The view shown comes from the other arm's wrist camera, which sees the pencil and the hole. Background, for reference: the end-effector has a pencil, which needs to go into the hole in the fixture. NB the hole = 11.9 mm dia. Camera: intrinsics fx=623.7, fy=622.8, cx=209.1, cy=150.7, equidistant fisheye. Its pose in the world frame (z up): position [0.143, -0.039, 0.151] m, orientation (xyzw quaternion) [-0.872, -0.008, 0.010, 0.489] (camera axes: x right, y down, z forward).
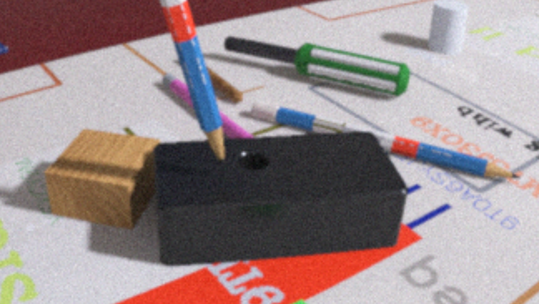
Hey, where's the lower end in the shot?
(223, 167)
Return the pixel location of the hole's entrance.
(253, 160)
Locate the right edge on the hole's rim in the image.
(268, 161)
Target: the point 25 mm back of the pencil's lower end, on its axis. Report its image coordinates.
(205, 106)
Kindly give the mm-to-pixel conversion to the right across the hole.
2.7
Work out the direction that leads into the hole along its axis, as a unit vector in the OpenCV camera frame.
[0.01, 0.85, 0.52]
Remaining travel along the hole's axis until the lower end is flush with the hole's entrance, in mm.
3.6 mm
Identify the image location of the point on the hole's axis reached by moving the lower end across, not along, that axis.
(253, 152)
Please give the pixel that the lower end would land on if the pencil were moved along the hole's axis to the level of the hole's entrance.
(223, 175)
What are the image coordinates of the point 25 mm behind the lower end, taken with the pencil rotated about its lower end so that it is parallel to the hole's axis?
(224, 105)
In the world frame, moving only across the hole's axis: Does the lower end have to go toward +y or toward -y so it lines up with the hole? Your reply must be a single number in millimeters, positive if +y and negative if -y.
10.1
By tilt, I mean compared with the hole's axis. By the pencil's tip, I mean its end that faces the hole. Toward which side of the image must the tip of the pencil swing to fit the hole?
Left
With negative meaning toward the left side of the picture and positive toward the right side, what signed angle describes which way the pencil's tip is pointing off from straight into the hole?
+15°
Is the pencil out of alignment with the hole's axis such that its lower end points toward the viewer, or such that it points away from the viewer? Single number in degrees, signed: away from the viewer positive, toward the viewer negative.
-1
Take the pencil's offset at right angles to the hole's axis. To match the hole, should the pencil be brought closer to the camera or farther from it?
Farther
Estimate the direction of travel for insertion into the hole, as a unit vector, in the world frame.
[0.00, 0.00, -1.00]
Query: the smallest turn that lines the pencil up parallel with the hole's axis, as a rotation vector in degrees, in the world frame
[2, 15, 0]
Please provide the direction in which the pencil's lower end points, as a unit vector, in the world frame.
[0.25, -0.03, -0.97]
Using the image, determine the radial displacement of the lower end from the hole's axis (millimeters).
14.9
